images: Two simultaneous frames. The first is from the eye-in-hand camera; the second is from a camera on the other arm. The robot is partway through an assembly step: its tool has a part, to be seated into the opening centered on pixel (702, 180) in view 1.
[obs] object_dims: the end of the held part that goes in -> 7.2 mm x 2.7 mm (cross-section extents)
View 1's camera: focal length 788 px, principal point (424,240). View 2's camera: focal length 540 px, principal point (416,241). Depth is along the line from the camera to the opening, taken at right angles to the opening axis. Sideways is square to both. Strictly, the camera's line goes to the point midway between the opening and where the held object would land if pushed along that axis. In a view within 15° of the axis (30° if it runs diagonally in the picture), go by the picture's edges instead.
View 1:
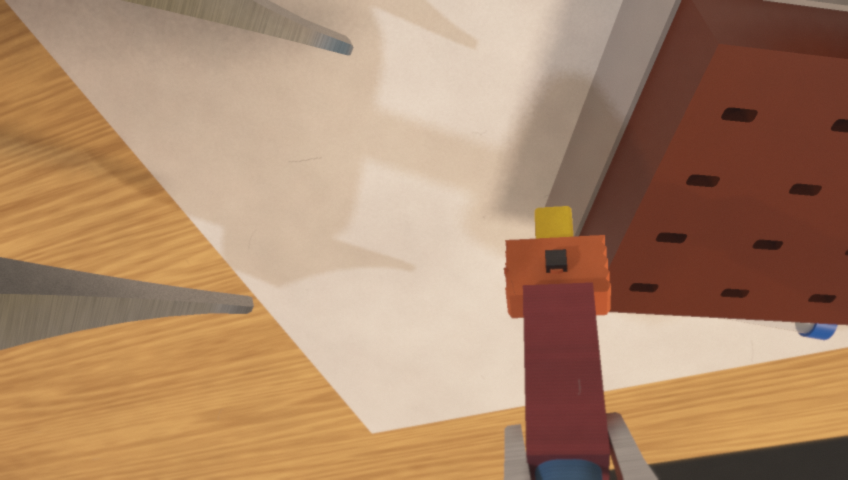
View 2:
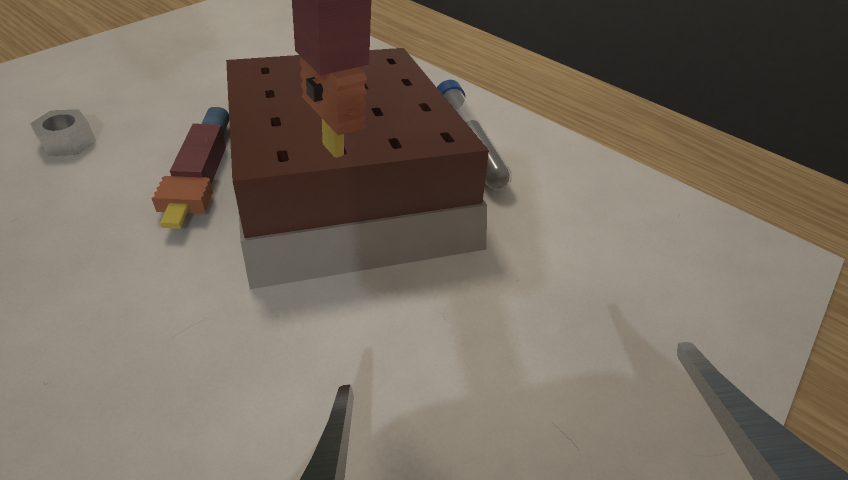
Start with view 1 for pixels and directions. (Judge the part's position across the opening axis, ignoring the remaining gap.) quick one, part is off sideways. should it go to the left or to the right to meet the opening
to the right
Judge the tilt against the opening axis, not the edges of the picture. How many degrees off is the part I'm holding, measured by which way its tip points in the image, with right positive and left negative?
8°
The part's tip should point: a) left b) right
a
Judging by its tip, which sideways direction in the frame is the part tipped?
Right
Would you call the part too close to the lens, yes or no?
Yes
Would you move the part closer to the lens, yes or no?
No
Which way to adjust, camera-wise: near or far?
Far.
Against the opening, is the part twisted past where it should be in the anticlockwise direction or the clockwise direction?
anticlockwise
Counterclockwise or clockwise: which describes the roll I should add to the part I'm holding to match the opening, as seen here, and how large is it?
Clockwise, 18°.
